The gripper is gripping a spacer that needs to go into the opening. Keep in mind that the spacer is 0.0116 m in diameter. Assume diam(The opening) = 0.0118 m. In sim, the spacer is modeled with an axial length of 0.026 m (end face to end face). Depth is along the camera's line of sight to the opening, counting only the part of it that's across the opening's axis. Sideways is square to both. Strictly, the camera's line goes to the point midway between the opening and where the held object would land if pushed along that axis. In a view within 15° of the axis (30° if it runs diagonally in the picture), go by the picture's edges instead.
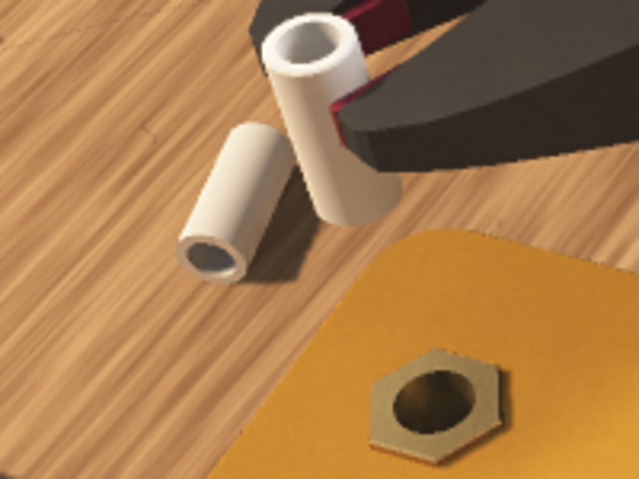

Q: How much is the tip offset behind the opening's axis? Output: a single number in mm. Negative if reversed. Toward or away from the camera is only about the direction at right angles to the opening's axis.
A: +2.1

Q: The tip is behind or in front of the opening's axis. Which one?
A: Behind

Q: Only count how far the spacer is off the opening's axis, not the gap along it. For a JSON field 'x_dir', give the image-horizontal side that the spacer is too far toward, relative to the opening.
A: left

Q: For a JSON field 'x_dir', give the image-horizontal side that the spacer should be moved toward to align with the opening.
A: right
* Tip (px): [358, 195]
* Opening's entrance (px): [434, 401]
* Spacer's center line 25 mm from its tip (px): [311, 51]
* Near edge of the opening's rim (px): [444, 431]
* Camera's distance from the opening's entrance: 35.3 cm
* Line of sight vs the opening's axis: 43°
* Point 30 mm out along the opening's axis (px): [387, 257]
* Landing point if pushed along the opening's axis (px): [424, 393]
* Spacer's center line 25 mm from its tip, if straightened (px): [311, 51]
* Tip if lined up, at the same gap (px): [370, 203]
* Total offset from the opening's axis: 2.4 mm
